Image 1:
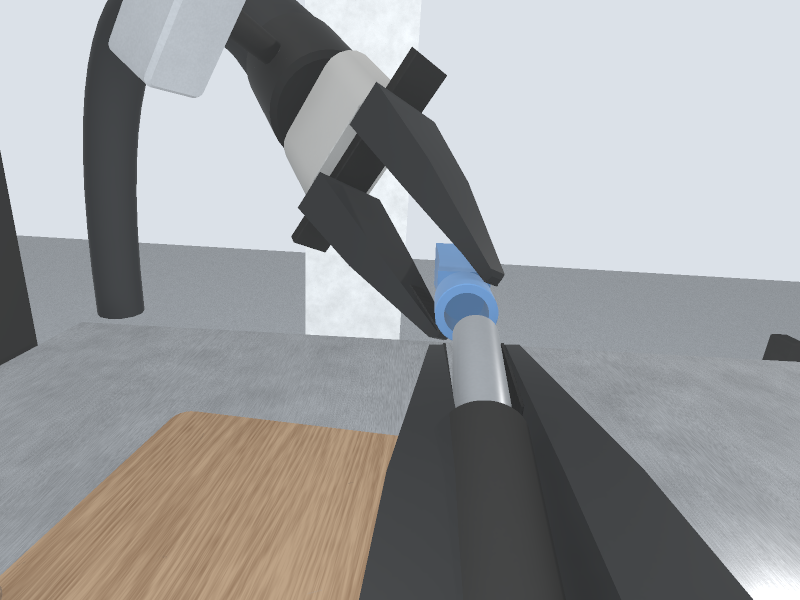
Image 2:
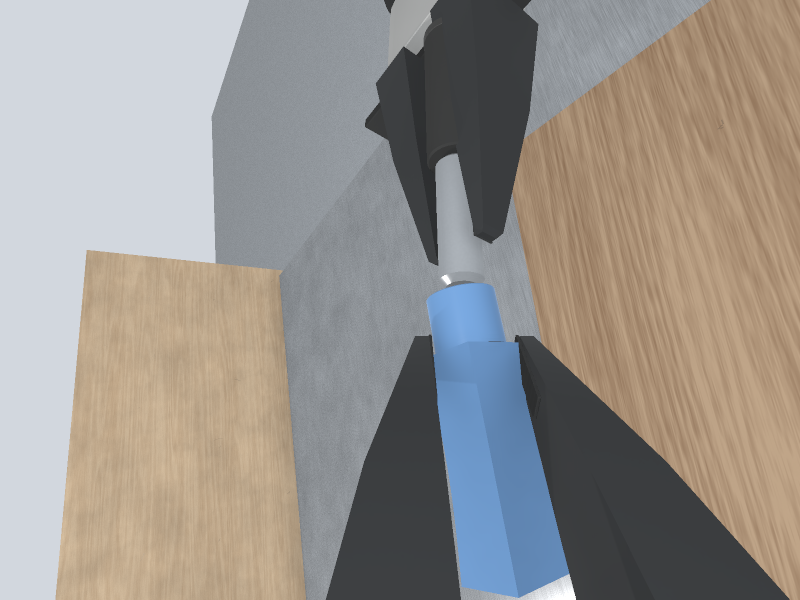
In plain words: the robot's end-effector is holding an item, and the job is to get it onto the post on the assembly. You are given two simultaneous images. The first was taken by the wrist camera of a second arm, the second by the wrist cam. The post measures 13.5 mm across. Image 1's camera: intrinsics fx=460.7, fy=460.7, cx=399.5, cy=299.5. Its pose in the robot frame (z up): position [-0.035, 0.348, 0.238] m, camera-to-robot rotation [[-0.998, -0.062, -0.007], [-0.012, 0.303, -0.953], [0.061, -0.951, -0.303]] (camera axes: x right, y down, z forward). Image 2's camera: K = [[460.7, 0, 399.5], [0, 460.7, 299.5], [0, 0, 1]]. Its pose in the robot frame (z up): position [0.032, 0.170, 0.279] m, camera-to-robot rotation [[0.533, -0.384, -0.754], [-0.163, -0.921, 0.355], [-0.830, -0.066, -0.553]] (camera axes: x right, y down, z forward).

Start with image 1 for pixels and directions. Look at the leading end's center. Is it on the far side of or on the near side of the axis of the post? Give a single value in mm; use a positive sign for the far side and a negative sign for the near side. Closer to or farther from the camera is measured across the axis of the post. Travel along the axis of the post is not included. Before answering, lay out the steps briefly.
Image 1: leading end at (466, 314), post at (475, 331)
Image 2: leading end at (460, 295), post at (462, 287)
Let g be the gap along the axis, d the offset away from image 1's camera, and s the offset to the right in image 1
s ≈ -2.2 mm
In image 1 it looks 5.5 mm out along the axis: 0.49 g - 0.87 d - 0.01 s = 5.5
In image 2 it looks 2.2 mm out along the axis: 0.92 g + 0.3 d + 0.24 s = 2.2
Solving: g = 4.2 mm, d = -3.9 mm
Final answer: -3.9
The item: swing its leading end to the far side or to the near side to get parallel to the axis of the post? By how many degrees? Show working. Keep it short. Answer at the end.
Leading end at (466, 314)
50 mm back along its center line: (457, 275)
If it were straight, that would be at (463, 257)
The difference has a component of 16.7 px to the far side
At about 2.29 px/mm, that's 16.7 / 2.29 = 7.3 mm
Its rear end leans asin(7.3 / 50) = 8° that way, so its leading end points to the near side
Final answer: Far side, 8 degrees
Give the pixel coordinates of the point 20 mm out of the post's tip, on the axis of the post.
(472, 303)
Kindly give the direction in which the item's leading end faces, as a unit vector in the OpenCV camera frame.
[-0.06, 0.29, -0.96]
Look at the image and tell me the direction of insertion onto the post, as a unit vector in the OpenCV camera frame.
[-0.10, 0.43, -0.90]
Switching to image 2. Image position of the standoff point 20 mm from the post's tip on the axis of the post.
(465, 353)
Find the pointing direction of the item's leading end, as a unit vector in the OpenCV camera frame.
[-0.15, -0.94, 0.31]
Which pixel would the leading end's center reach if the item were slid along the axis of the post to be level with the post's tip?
(459, 281)
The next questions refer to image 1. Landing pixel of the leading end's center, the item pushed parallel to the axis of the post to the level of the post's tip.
(466, 320)
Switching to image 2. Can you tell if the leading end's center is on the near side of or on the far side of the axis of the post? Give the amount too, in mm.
Near side, 4.4 mm
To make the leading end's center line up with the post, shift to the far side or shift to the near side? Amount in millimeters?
Far side, 4.4 mm
